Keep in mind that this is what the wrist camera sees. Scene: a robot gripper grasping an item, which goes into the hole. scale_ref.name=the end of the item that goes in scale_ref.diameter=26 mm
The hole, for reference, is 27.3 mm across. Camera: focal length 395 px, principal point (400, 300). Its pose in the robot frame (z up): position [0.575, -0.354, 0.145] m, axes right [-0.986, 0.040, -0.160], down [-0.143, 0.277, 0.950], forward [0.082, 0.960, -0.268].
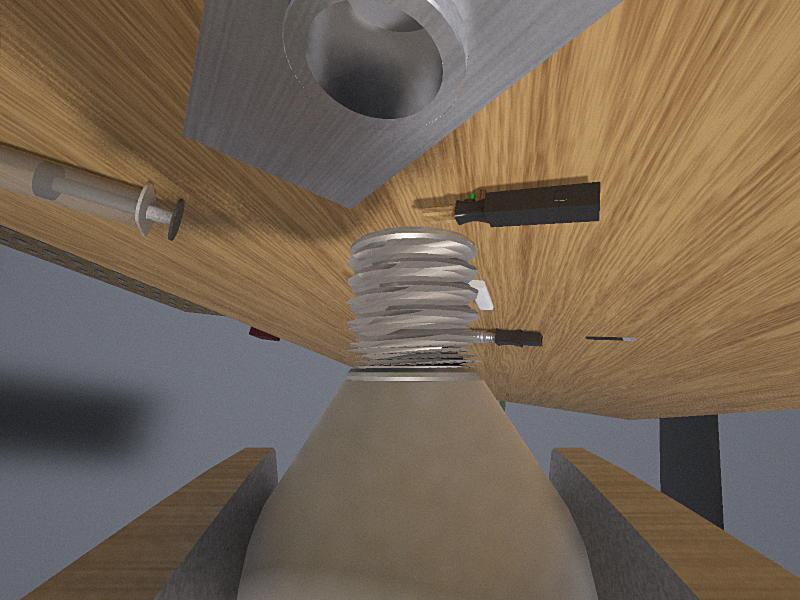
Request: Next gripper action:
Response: Tilt the item's tail end 9.8 degrees left and 4.1 degrees toward the camera, pivoting on its leading end. Move the item 14.2 mm left and 9.1 mm toward the camera. Then guide it straight in.
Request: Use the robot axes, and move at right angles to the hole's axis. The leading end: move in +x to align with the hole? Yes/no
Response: yes
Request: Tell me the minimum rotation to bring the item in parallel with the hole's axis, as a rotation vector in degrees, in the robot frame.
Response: [6, 9, 0]
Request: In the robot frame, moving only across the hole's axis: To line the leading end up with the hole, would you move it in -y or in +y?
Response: -y
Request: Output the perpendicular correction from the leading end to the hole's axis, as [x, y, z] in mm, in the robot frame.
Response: [12.5, -11.4, 0.0]
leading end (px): (412, 247)
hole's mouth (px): (374, 69)
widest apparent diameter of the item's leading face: 118 px
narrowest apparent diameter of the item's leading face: 37 px
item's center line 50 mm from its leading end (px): (414, 517)
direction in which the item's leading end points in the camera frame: [0.00, -0.98, 0.18]
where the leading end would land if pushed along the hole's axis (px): (434, 117)
